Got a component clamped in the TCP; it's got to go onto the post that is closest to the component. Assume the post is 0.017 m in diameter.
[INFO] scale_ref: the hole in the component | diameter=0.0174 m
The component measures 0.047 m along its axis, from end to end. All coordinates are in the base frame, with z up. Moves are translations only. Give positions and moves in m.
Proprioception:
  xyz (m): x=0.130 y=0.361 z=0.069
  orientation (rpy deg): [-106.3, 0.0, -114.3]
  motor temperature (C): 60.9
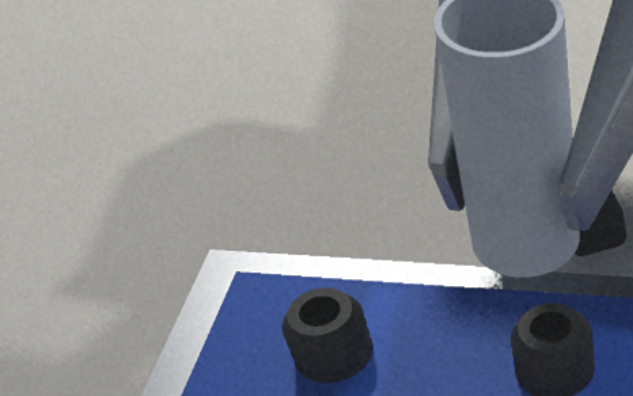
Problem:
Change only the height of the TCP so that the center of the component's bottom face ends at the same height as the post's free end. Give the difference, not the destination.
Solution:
x=0.000 y=0.000 z=-0.028

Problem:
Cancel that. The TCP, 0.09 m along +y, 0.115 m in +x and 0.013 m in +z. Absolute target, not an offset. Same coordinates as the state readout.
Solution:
x=0.245 y=0.451 z=0.082
